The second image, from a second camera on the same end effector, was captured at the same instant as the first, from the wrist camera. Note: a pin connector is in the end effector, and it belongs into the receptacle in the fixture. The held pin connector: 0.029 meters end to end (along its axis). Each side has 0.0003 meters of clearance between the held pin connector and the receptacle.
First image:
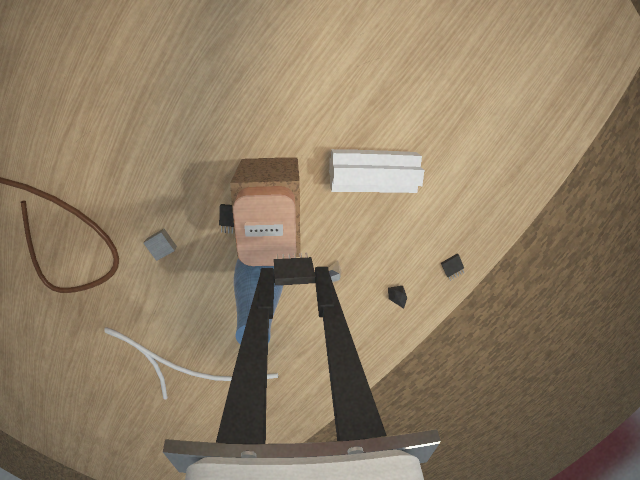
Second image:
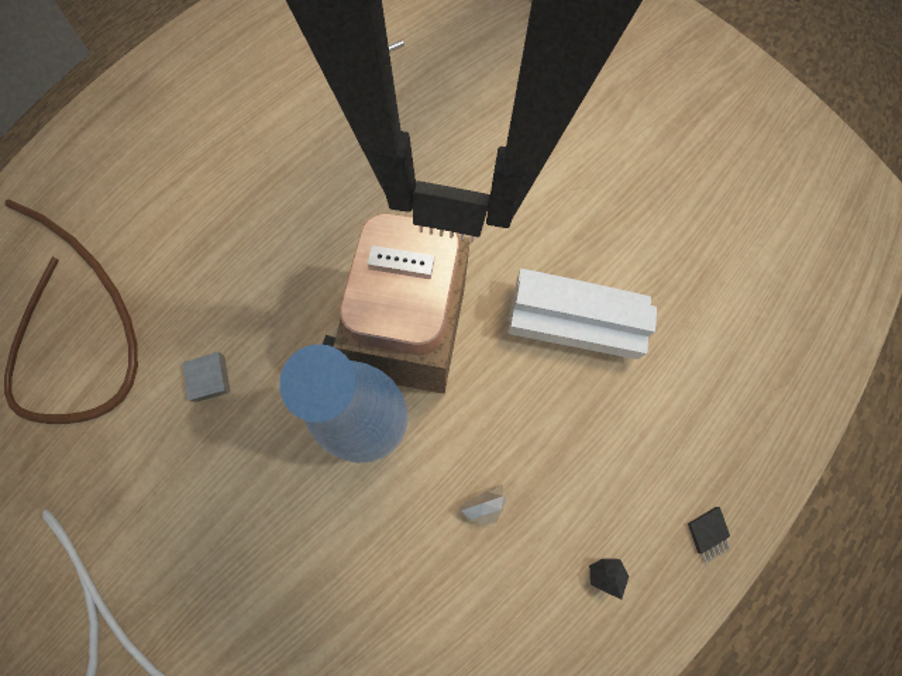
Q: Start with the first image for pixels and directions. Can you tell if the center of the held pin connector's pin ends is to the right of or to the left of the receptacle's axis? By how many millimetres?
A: 18.6 mm right
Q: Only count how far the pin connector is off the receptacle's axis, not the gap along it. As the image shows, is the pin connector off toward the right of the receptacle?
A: Yes
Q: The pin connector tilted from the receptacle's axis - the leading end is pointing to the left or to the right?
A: left
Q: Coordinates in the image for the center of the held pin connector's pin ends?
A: (291, 254)
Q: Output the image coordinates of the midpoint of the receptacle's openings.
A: (263, 230)
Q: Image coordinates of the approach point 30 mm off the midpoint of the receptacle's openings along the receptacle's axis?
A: (260, 252)
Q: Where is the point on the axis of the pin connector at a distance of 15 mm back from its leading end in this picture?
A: (293, 267)
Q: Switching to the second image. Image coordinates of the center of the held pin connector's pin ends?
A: (446, 236)
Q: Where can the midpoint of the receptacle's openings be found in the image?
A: (400, 259)
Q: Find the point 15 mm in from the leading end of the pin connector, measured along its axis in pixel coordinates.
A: (449, 215)
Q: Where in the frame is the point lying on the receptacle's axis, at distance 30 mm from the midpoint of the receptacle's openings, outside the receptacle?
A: (394, 223)
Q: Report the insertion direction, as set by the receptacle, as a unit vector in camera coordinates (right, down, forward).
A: [-0.02, 0.27, 0.96]
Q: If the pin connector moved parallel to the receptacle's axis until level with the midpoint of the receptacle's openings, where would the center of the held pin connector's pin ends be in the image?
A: (445, 270)
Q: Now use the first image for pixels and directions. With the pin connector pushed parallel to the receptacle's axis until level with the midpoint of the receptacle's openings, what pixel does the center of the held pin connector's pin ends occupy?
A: (291, 231)
